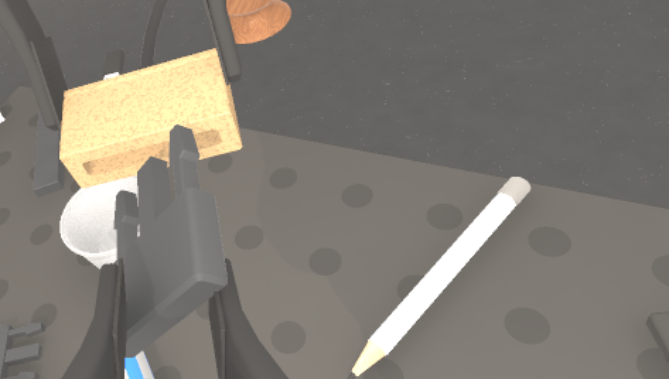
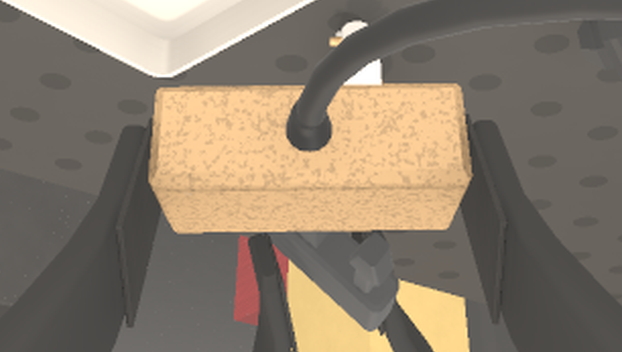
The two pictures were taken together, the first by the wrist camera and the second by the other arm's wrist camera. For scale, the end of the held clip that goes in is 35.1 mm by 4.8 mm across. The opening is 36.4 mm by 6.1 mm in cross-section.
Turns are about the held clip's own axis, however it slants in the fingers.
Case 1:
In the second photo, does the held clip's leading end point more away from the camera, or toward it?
toward
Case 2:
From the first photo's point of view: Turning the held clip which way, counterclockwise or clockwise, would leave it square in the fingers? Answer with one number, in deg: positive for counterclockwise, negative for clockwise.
+32
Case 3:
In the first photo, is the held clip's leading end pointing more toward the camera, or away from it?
away
